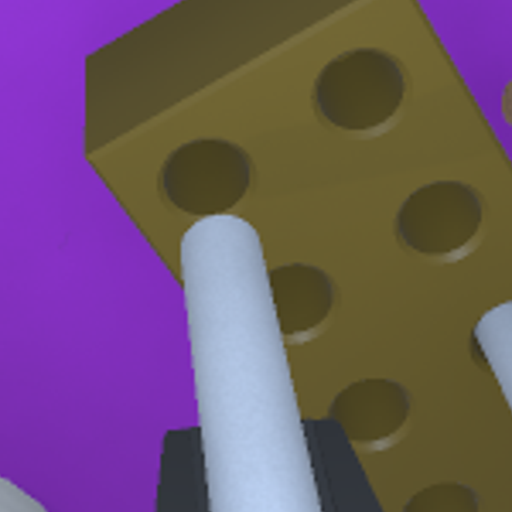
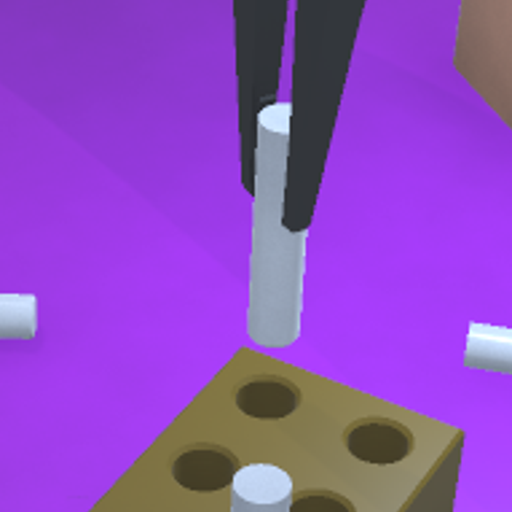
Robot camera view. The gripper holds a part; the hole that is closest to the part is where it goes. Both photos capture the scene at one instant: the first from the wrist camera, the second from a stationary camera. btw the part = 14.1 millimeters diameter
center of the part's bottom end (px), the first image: (219, 245)
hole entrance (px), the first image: (207, 182)
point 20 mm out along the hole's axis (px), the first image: (219, 244)
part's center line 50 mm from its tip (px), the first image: (259, 479)
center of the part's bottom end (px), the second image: (273, 333)
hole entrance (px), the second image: (266, 396)
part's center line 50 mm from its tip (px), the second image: (282, 177)
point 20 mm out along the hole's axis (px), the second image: (270, 339)
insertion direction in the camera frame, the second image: [-0.02, 0.75, 0.66]
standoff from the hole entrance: 21.5 mm
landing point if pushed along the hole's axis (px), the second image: (268, 395)
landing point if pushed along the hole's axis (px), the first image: (207, 178)
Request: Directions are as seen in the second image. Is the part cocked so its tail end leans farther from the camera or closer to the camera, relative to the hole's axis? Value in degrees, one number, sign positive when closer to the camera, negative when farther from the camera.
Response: -0.2
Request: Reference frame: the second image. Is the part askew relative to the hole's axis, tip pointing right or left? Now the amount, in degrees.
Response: right, 0.5°
